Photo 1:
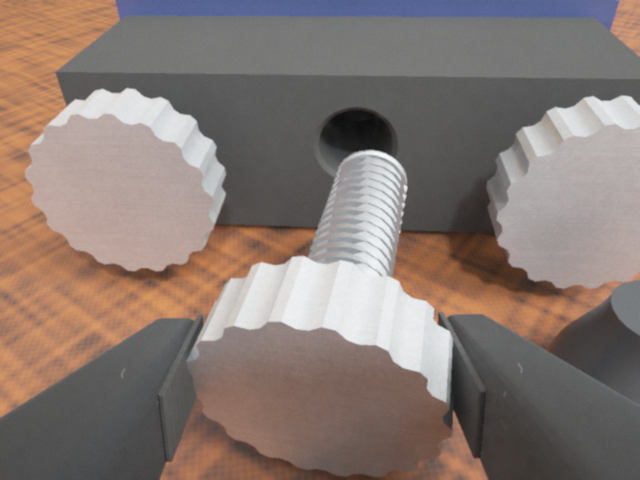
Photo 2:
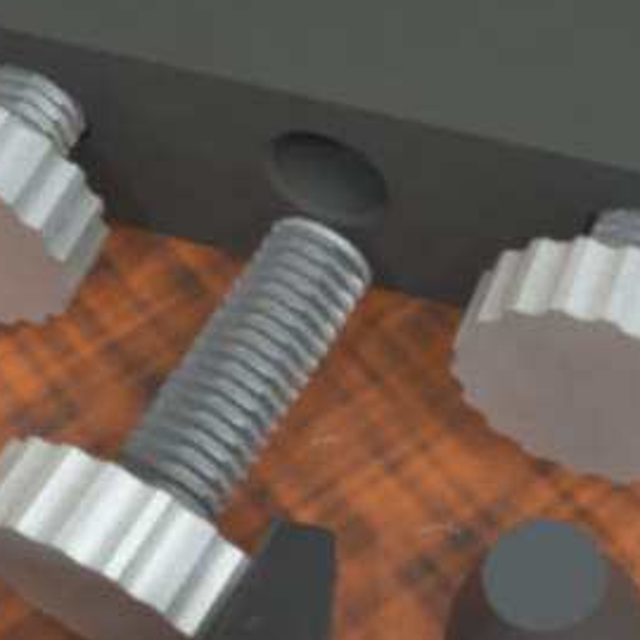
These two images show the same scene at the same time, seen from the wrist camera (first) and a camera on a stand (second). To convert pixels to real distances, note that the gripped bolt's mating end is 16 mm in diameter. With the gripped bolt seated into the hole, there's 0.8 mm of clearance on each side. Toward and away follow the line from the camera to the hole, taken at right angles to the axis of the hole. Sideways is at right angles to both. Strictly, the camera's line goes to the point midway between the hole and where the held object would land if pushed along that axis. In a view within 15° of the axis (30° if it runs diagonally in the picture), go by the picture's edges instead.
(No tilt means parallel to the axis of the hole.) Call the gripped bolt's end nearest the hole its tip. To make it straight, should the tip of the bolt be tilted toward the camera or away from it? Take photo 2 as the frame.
The tip should be tilted 7° away from the camera.
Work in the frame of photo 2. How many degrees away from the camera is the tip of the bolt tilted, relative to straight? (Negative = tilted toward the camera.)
-7°
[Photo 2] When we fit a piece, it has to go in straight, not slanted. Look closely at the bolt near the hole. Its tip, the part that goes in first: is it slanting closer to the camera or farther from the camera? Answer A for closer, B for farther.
A
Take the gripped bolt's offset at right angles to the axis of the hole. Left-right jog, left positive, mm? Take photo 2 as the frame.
4.4 mm
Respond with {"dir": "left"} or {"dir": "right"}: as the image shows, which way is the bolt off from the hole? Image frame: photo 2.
{"dir": "right"}
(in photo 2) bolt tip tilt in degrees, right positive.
6
